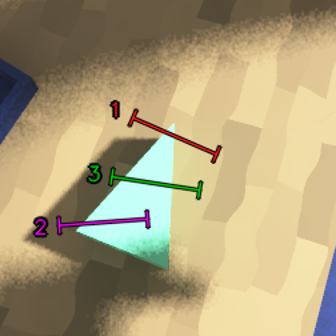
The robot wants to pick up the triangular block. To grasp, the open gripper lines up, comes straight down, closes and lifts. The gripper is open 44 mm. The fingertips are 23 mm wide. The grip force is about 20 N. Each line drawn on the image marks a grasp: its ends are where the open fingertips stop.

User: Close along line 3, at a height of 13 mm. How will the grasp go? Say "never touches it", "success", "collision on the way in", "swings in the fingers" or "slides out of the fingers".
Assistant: success
